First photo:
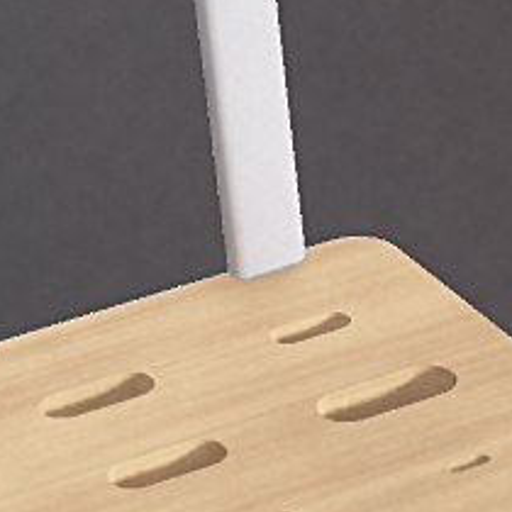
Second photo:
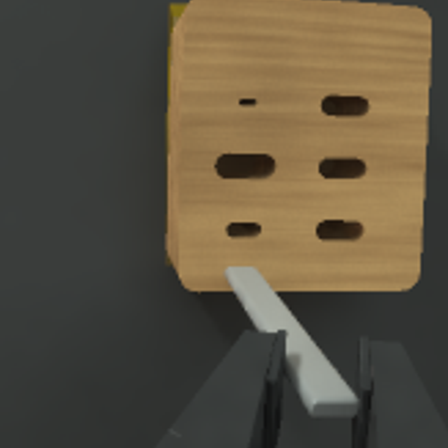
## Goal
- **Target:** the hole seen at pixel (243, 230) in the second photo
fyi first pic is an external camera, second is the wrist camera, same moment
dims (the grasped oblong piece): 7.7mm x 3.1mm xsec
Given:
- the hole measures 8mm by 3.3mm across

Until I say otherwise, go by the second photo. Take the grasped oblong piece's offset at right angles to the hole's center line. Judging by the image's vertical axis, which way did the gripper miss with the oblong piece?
Down

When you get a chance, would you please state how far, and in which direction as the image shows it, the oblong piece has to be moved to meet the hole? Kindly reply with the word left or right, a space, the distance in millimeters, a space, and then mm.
right 1.1 mm

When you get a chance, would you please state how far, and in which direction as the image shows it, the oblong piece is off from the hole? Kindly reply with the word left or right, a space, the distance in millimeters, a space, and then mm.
left 1.1 mm

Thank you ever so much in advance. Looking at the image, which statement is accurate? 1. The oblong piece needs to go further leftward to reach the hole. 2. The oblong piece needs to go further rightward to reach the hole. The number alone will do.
2

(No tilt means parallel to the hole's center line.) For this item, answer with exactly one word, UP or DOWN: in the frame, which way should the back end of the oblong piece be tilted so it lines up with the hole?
UP

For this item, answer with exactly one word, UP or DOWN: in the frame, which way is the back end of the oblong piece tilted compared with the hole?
DOWN

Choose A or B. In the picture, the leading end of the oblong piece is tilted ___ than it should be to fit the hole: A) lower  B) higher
B
